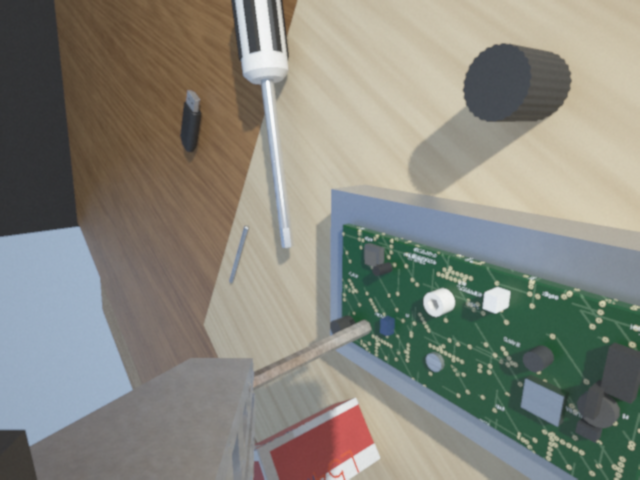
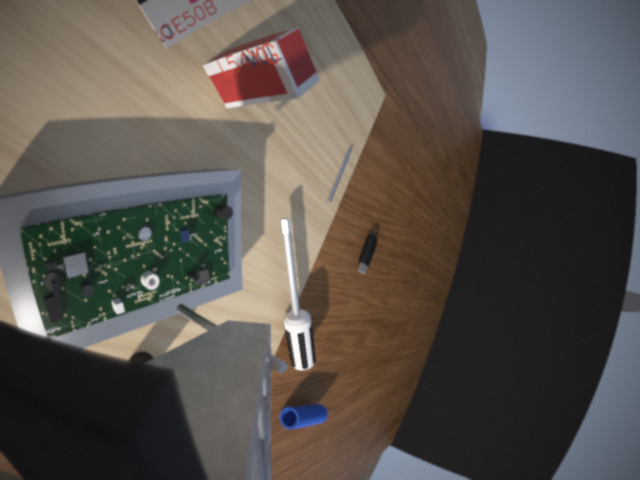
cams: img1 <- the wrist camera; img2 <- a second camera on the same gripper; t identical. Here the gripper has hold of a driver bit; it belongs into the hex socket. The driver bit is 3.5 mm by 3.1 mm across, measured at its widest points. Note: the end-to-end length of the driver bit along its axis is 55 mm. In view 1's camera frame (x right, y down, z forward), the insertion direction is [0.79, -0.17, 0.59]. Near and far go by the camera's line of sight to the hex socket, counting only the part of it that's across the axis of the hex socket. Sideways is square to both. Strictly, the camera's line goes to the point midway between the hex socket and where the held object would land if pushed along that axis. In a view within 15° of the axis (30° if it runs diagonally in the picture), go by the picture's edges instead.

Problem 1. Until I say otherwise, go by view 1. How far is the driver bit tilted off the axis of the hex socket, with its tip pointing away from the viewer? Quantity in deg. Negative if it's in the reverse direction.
-3
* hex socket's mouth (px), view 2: (152, 282)
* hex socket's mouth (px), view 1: (433, 304)
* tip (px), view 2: (180, 307)
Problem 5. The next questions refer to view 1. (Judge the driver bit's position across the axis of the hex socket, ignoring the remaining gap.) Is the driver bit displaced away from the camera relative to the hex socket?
No
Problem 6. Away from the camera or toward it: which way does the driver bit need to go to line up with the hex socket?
away
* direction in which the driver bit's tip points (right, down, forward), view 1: [0.79, -0.24, 0.56]
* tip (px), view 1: (367, 326)
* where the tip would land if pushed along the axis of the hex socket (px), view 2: (152, 285)
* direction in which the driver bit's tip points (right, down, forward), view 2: [-0.80, -0.14, 0.59]
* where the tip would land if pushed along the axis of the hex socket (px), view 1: (433, 299)
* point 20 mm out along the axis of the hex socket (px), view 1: (385, 324)
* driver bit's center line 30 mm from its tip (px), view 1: (264, 375)
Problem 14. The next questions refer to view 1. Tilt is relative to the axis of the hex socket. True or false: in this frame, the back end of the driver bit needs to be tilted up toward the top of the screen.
True
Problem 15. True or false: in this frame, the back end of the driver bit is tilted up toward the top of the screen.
False
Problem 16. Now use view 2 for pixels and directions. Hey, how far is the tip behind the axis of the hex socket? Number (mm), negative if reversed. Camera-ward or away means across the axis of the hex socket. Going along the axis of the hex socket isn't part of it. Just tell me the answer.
1.1
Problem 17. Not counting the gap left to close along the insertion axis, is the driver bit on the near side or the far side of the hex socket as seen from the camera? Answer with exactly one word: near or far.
far
